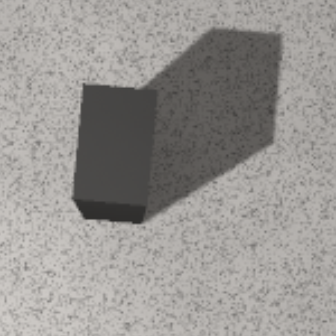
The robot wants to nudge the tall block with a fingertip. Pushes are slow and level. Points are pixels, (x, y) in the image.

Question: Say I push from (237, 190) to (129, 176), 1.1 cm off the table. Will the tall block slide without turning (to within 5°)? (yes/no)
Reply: yes
